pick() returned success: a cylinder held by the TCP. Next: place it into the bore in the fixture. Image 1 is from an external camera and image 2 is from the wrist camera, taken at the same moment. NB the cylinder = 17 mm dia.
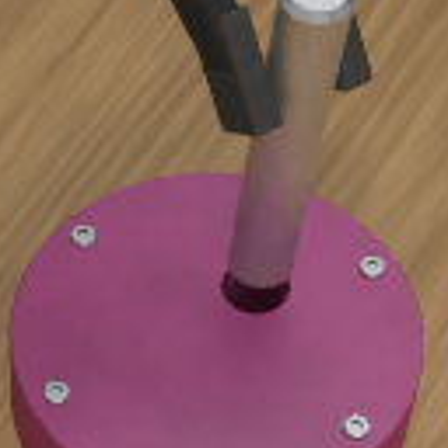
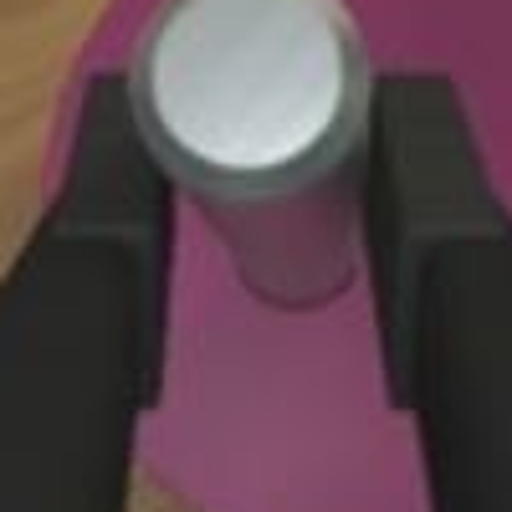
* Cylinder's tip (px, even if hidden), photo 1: (258, 267)
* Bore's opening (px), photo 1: (255, 286)
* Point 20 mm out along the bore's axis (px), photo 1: (262, 237)
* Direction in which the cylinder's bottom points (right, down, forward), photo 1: [-0.04, 0.52, 0.85]
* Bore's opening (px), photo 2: (296, 249)
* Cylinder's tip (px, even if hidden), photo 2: (299, 239)
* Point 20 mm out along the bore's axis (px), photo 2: (303, 228)
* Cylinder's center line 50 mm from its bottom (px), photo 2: (279, 176)
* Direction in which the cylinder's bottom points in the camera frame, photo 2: [0.13, 0.27, 0.95]
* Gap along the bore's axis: 8 mm
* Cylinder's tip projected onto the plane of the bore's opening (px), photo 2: (296, 247)
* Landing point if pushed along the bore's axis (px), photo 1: (256, 287)

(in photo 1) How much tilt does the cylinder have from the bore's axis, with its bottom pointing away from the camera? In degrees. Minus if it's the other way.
-4

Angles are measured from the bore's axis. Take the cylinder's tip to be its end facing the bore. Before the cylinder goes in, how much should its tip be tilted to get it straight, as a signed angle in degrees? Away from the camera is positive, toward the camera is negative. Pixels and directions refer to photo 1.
+4°

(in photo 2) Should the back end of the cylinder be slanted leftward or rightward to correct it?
It should be slanted rightward.

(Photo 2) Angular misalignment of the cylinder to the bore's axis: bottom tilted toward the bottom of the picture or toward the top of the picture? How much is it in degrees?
Up, 1 degree
